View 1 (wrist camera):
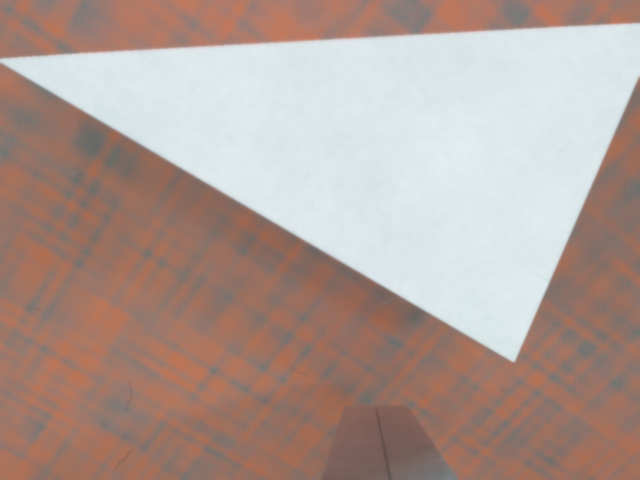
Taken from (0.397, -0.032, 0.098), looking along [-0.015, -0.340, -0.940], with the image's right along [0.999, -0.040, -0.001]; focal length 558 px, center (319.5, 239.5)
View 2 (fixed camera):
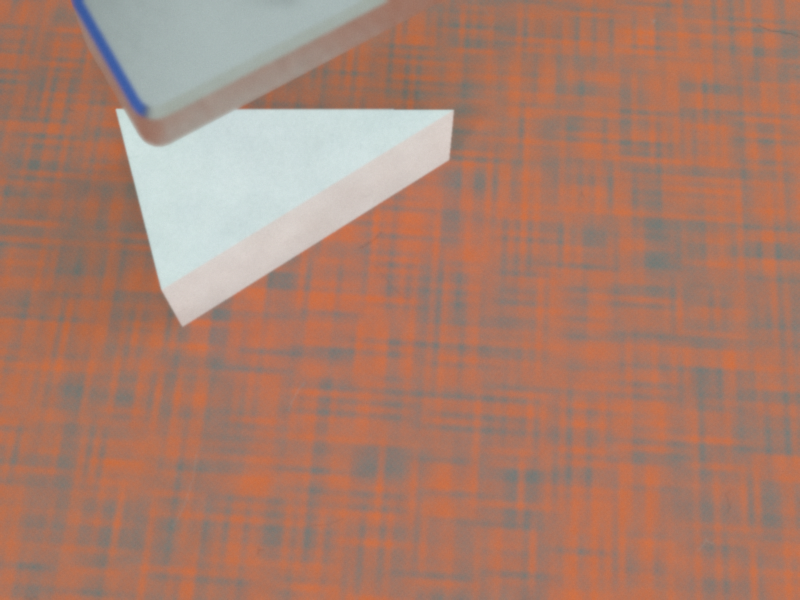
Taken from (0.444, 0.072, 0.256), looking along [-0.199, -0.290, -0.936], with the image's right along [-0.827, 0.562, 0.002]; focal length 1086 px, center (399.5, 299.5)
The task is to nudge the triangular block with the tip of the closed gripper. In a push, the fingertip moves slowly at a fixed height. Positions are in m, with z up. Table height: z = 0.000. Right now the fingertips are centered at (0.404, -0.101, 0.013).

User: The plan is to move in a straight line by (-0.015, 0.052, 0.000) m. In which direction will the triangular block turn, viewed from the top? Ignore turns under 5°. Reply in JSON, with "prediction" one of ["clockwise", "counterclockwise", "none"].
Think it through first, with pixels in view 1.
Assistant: The push goes from (373, 431) to (271, 154).
In view 1, it goes mostly up.
The center of mass is at (386, 145).
The push's line passes left of the center of mass.
Pushing up, left of the center of mass, turns it clockwise.
Answer: {"prediction": "clockwise"}

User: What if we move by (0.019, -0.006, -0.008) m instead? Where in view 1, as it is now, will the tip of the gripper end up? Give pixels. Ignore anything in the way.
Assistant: (463, 424)

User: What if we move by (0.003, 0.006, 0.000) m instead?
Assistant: (391, 405)

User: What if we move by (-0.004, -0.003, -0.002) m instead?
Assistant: (351, 436)
